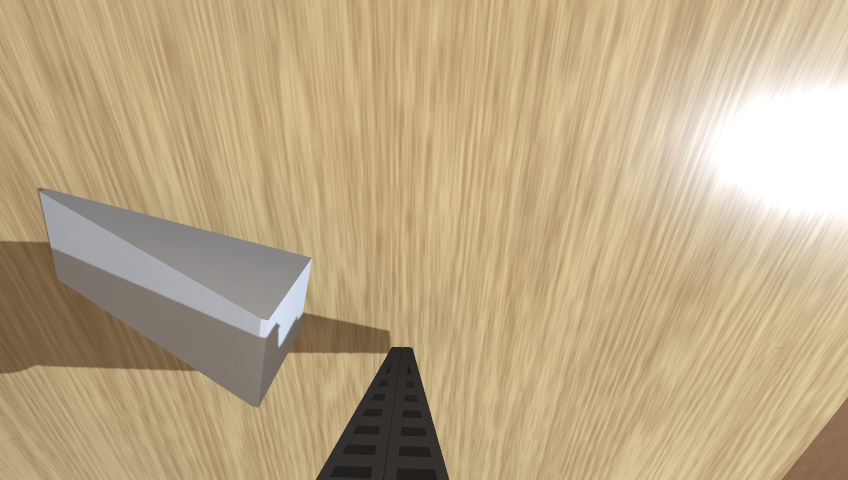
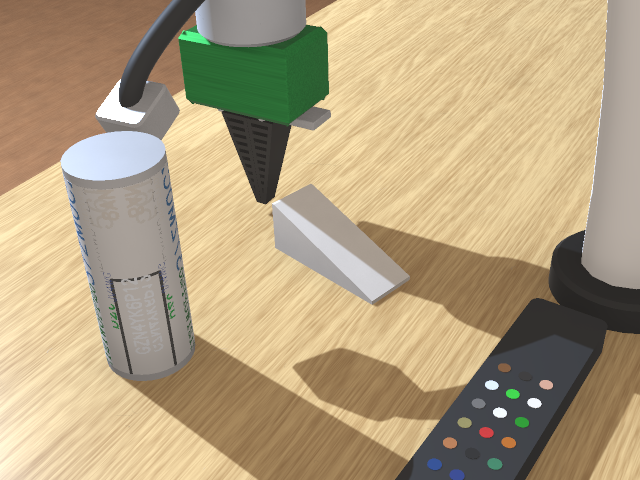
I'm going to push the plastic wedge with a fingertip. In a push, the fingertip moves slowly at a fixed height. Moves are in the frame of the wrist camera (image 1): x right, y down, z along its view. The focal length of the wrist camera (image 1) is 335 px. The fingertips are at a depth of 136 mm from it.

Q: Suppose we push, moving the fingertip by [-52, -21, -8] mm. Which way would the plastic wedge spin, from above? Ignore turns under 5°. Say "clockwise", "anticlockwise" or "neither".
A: neither

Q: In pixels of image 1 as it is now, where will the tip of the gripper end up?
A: [264, 311]

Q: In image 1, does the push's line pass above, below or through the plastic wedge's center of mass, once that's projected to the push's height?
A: Through it
